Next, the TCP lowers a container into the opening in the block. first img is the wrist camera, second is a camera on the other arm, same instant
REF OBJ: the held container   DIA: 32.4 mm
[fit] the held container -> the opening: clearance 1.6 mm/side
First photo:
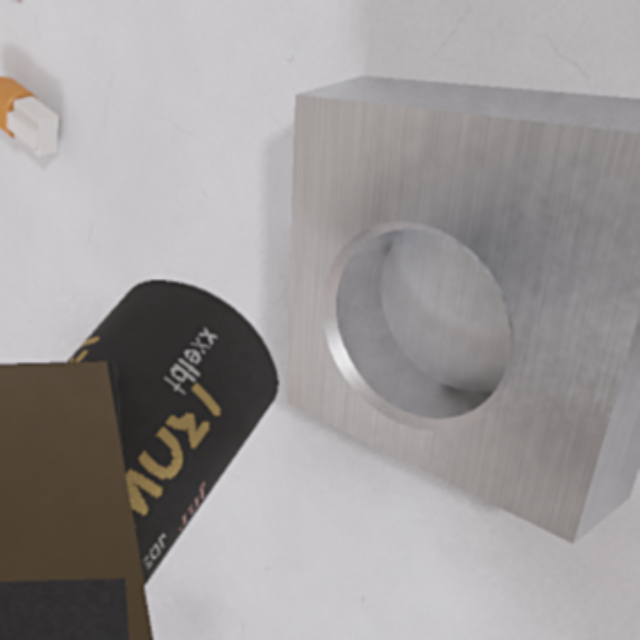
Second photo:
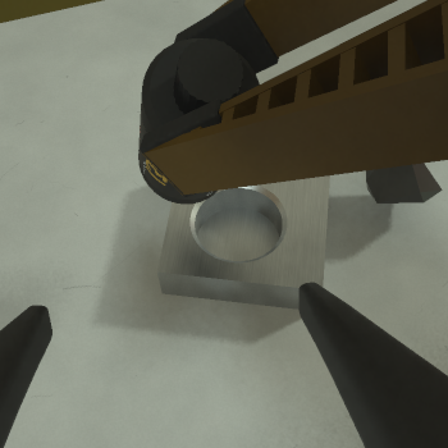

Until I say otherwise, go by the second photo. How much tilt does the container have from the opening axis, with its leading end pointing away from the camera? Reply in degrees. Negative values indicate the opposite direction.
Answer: 22
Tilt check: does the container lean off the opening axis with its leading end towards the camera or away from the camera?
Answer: Away
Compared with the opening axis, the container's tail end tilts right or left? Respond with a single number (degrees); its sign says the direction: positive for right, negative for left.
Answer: 9
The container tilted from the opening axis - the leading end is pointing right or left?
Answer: Left
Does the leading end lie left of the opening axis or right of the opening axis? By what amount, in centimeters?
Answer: 1.97 cm left
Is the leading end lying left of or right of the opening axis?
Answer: Left
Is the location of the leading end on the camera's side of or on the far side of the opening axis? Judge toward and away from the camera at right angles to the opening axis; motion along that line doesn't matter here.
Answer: Far side
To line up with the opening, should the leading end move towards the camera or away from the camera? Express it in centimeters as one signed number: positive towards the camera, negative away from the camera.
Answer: 0.54
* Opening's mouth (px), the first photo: (408, 330)
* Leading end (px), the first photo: (202, 343)
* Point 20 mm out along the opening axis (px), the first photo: (332, 369)
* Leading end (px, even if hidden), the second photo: (184, 161)
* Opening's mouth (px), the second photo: (238, 220)
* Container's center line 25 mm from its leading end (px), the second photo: (192, 134)
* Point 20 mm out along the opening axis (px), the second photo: (239, 189)
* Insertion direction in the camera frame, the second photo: [0.03, 0.44, 0.90]
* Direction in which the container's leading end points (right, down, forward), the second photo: [-0.15, 0.08, 0.99]
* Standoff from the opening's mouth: 3.07 cm
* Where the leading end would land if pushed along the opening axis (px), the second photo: (189, 212)
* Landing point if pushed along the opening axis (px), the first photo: (320, 290)
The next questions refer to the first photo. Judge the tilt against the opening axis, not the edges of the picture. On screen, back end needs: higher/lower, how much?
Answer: Higher, 24°
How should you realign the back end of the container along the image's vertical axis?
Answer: Tilt it up
